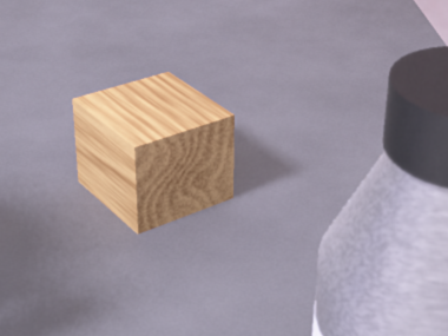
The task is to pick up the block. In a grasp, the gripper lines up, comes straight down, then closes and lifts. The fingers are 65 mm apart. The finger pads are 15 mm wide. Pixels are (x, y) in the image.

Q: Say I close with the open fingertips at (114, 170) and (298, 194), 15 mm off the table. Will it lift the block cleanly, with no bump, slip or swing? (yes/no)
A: no
